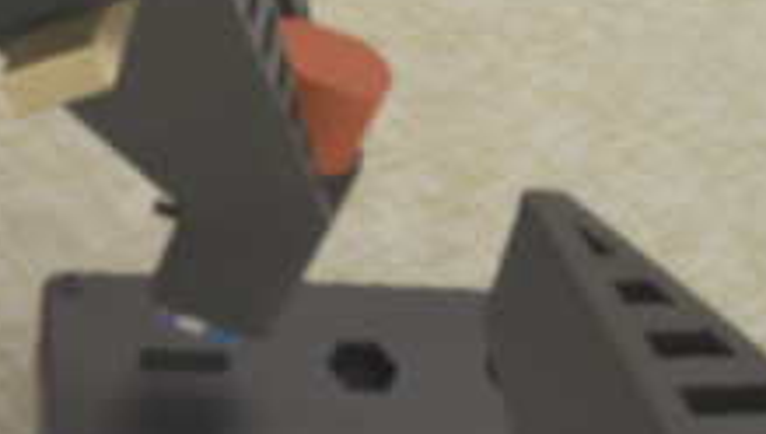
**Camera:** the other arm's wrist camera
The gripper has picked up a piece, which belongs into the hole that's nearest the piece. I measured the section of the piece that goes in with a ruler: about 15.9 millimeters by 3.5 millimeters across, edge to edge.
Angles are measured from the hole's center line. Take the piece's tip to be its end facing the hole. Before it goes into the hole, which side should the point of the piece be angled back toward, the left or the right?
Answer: It should be angled back toward the right.

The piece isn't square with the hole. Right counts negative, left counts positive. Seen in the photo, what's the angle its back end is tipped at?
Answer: -10°

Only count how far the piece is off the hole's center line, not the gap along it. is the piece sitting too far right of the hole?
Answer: yes

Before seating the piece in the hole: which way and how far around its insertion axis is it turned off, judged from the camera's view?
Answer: clockwise 14°
